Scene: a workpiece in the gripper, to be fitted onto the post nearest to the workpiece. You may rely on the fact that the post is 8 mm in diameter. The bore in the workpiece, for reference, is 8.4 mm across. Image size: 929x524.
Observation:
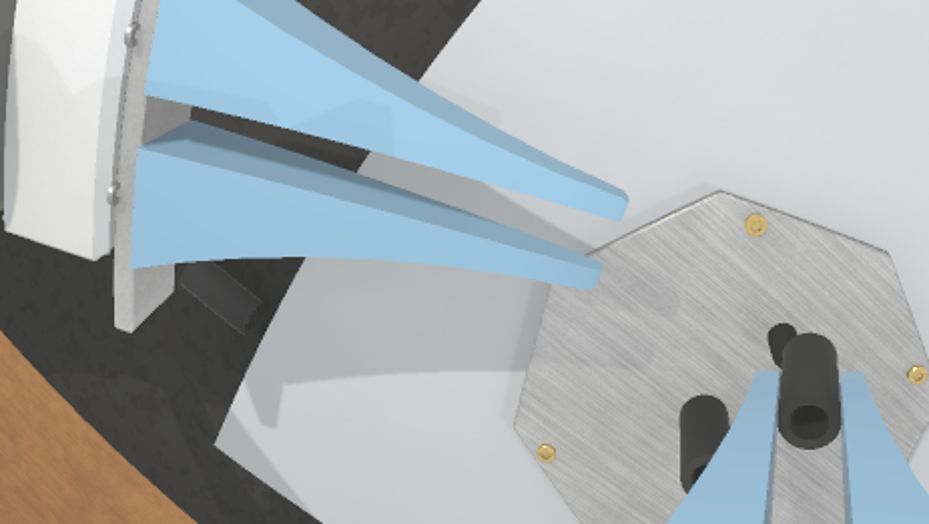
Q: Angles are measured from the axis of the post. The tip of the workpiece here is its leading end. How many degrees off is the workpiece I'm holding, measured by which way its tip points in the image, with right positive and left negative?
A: 9°
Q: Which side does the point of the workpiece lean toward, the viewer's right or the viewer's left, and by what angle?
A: The viewer's right, 9°
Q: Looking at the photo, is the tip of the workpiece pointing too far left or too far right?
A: It's pointing too far right.
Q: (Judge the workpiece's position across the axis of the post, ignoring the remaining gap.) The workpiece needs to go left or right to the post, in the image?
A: Left
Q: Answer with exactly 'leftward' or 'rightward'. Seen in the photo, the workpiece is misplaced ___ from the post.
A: rightward
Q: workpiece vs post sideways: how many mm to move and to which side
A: 5 mm, left
